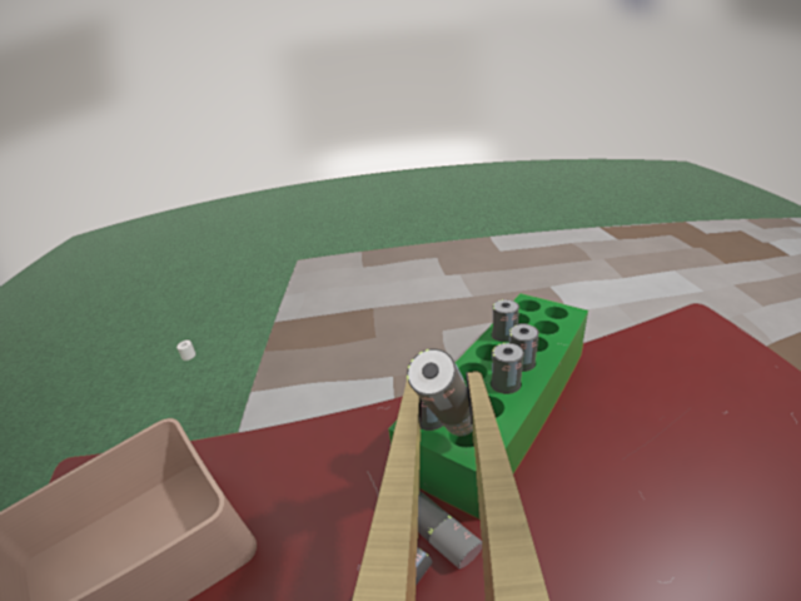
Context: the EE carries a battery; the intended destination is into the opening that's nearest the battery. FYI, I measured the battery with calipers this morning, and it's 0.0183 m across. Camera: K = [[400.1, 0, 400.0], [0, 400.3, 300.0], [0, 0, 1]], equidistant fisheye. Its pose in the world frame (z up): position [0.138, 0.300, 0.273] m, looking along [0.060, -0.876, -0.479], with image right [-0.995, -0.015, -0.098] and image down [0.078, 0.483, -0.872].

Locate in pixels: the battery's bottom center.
(461, 418)

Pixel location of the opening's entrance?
(466, 434)

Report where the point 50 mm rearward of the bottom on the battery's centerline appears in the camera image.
(439, 385)

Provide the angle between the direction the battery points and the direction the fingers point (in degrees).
61 degrees

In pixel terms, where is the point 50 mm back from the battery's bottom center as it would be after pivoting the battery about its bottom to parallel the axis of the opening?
(460, 336)

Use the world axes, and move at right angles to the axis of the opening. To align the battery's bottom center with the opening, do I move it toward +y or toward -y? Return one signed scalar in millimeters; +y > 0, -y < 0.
-3

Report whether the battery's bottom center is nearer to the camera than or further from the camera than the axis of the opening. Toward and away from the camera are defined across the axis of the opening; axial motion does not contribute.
nearer

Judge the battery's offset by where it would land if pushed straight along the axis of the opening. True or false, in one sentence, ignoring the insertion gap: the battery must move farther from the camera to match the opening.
True, it must move farther from the camera.

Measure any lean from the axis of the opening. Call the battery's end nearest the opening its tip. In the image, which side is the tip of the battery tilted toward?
Right

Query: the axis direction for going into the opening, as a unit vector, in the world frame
[0.00, 0.00, -1.00]

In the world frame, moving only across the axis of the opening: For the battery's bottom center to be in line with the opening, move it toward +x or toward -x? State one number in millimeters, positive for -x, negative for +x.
3

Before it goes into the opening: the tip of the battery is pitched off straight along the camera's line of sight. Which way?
Away from the lens

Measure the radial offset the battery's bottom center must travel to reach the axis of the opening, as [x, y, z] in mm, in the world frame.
[-3.4, -3.5, 0.0]
